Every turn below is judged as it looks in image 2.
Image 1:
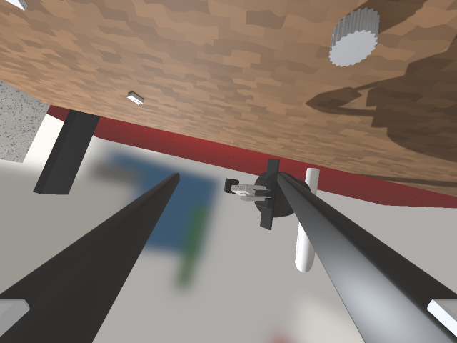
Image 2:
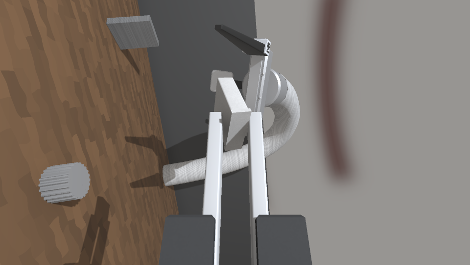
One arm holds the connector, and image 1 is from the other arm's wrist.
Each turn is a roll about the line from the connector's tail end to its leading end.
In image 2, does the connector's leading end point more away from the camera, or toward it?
away

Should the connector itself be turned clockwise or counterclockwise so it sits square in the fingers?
counterclockwise

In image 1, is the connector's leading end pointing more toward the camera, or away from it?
toward

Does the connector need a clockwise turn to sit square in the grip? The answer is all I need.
no
